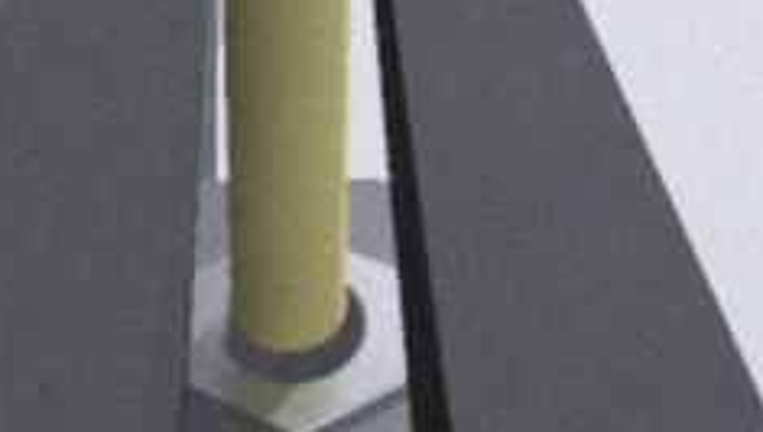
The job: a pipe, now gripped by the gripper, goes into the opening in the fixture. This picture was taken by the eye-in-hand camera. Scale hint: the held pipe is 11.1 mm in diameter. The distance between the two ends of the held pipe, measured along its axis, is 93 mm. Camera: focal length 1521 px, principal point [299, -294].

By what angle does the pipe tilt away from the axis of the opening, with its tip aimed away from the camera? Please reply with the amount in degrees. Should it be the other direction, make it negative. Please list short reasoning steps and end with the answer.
Tip at [288, 304]
30 mm back along its center line: [286, 53]
If it were straight, that would be at [282, 53]
The difference has a component of 0.0 px away from the camera
At about 7.25 px/mm, that's 0.0 / 7.25 = 0.0 mm
Its tail end leans asin(0.0 / 30) = 0° that way
Answer: 0
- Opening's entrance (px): [292, 322]
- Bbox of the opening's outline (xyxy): [223, 270, 360, 379]
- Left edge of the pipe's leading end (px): [230, 305]
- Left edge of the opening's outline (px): [223, 324]
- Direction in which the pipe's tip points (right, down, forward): [0.00, 0.90, 0.43]
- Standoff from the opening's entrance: 1.7 mm
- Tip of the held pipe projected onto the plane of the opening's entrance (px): [288, 316]
